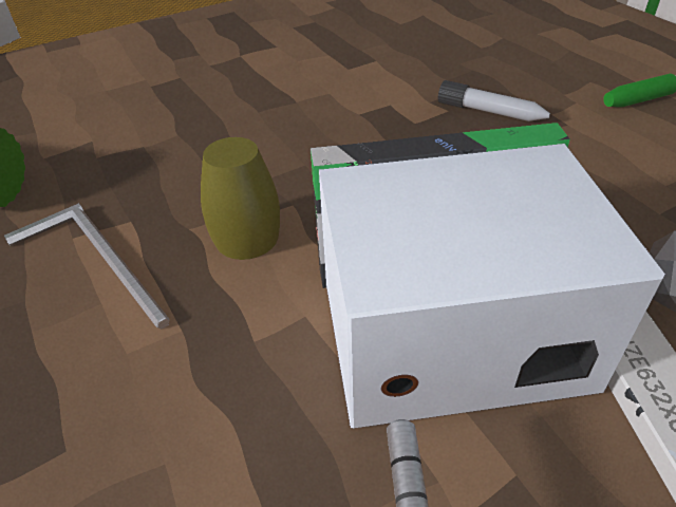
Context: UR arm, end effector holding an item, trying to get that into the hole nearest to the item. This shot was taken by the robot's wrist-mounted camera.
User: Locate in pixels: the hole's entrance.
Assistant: [399, 385]

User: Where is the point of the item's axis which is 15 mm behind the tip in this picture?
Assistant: [410, 491]

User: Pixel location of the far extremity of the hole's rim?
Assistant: [401, 393]

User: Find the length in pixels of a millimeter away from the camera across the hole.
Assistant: 2.3

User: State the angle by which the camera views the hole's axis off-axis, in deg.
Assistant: 58 deg

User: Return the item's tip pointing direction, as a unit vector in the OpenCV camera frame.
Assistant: [-0.06, -0.69, 0.72]

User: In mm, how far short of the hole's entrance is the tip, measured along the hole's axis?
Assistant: 12 mm

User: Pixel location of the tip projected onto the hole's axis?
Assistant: [410, 430]

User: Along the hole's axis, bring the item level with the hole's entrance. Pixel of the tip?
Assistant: [389, 379]

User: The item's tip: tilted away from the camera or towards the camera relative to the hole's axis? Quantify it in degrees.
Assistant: away, 1 deg

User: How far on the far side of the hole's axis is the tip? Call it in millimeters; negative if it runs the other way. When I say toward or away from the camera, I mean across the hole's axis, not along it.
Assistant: -4

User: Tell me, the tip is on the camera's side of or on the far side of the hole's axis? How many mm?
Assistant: camera's side, 4 mm
